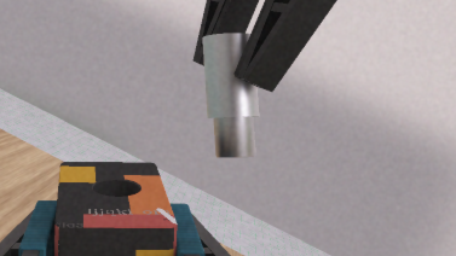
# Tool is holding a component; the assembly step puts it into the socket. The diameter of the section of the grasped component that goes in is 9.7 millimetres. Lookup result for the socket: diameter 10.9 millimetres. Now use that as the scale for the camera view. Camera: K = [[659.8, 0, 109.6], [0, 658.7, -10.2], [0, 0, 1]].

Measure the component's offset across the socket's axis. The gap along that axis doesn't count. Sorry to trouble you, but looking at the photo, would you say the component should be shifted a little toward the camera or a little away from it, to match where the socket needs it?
toward
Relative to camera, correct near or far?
Near
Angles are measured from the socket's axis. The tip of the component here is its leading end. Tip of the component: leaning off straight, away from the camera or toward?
Toward
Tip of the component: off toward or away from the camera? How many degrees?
Toward, 16°
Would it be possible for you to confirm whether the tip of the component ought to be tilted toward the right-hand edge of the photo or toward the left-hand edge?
It ought to be tilted toward the left-hand edge.
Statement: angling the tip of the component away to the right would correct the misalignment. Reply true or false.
false
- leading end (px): (235, 156)
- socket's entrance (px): (116, 187)
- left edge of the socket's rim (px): (93, 185)
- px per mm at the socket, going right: 4.3
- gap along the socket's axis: 4.8 mm
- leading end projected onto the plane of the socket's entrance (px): (235, 176)
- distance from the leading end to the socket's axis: 30.4 mm
